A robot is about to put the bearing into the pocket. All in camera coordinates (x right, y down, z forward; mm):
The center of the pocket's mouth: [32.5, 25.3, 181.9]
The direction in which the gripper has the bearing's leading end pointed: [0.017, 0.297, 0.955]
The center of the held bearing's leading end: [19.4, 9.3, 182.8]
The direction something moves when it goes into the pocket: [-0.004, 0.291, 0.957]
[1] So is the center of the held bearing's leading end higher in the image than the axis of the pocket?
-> yes

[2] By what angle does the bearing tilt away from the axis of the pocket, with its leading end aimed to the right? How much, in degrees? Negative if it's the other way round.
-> +1

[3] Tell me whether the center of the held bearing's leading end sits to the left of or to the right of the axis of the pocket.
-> left

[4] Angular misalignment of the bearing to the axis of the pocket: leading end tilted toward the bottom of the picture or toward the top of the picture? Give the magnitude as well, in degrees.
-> 0°
